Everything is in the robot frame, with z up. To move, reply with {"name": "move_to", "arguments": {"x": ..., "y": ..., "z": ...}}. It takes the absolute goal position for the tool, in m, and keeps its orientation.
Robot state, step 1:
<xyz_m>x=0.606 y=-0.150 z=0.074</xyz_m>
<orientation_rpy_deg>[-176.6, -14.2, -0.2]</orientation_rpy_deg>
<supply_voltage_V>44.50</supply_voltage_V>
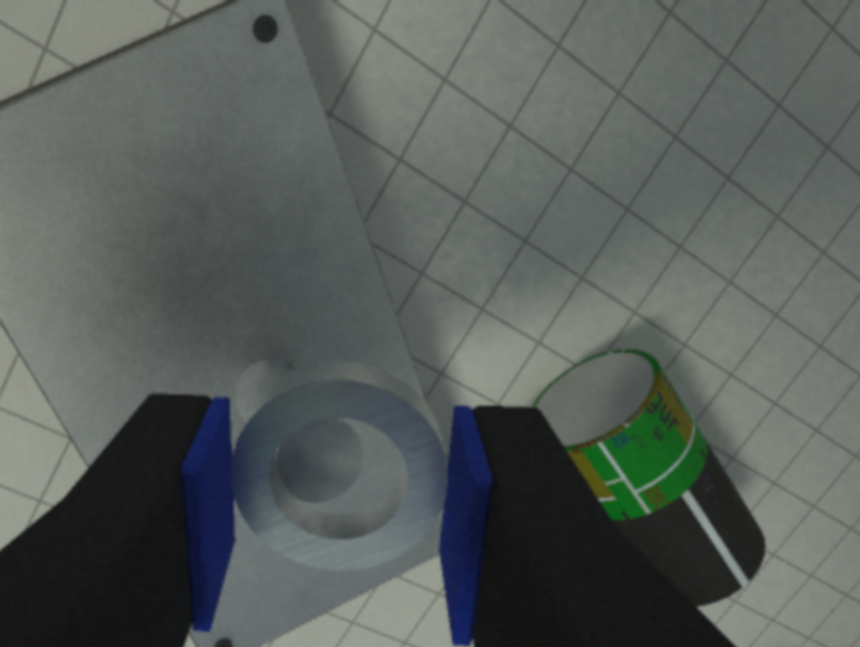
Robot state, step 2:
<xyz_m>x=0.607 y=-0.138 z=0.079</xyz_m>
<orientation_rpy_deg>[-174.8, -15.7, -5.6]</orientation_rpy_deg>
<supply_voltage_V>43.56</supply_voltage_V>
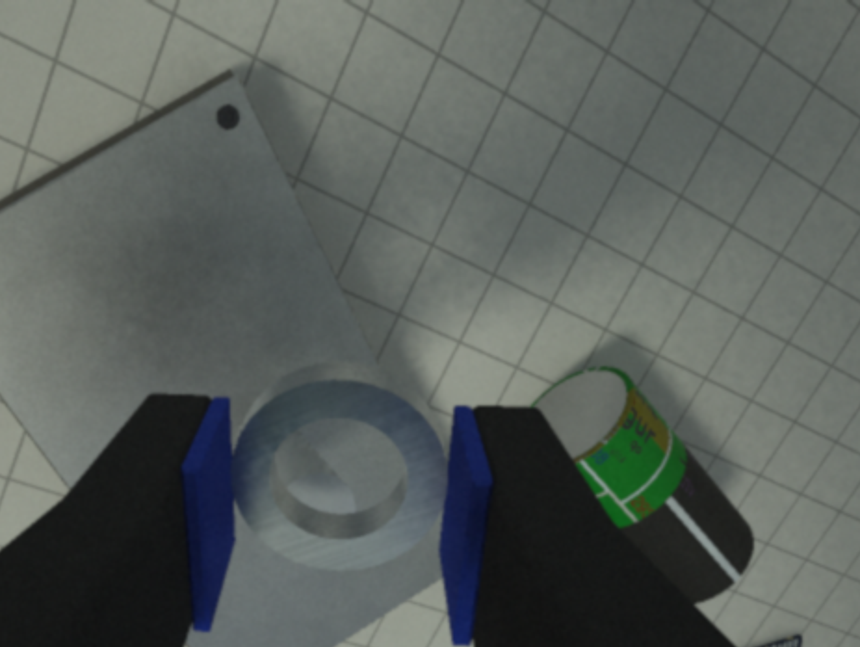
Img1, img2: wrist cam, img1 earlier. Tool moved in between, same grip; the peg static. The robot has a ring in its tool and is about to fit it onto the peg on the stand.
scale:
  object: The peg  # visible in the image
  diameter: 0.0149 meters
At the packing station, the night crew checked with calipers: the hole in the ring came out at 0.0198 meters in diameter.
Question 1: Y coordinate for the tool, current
-0.138 m
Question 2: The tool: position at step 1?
x=0.606 y=-0.150 z=0.074
